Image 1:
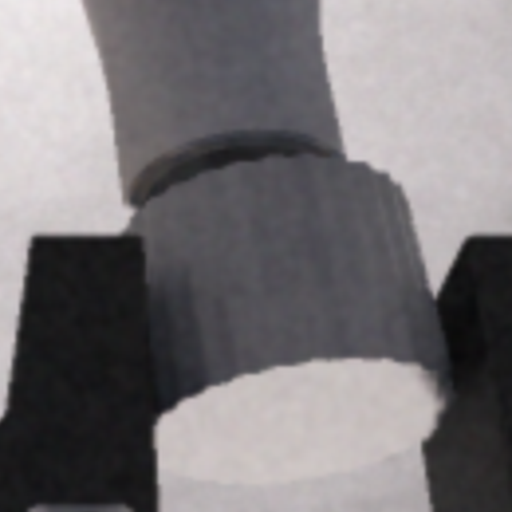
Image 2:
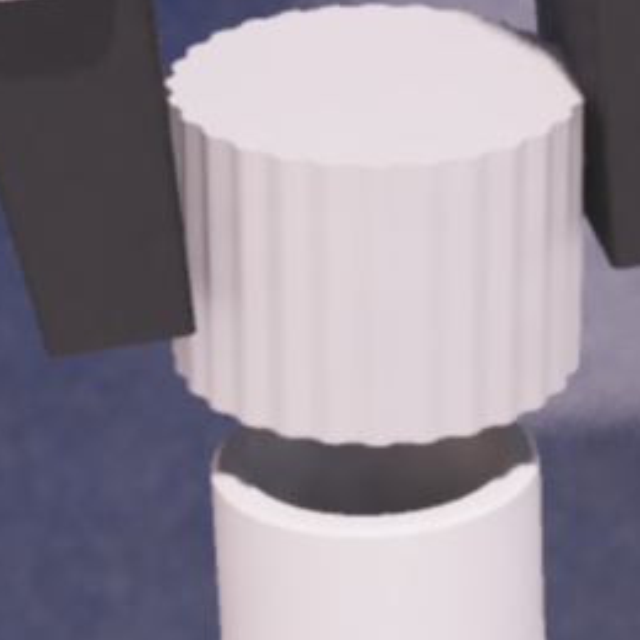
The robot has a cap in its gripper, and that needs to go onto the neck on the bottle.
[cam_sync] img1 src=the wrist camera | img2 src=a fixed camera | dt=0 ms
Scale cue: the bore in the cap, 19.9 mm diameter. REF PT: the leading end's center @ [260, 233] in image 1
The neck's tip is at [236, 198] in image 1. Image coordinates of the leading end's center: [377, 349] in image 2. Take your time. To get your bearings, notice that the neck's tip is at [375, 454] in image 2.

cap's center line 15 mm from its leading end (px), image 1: [295, 404]
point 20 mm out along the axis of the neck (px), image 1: [274, 415]
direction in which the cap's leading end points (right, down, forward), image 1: [-0.09, -0.86, 0.50]
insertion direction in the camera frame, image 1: [-0.06, -0.84, 0.54]
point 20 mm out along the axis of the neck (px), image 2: [361, 132]
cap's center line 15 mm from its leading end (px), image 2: [376, 111]
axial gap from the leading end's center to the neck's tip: 5.3 mm
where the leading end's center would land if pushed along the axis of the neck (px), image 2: [380, 431]
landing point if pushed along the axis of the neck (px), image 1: [250, 178]
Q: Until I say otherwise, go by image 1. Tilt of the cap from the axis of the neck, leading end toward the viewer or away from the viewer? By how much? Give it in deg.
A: toward, 3 deg
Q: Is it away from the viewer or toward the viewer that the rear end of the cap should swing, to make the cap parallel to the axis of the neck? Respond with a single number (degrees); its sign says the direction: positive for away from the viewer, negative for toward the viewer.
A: -3
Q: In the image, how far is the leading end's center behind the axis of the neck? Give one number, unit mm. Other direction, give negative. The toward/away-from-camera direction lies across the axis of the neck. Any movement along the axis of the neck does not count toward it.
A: -2.7
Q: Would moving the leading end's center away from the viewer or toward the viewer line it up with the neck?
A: away
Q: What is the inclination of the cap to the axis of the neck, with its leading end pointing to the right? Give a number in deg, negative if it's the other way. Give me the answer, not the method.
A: -1
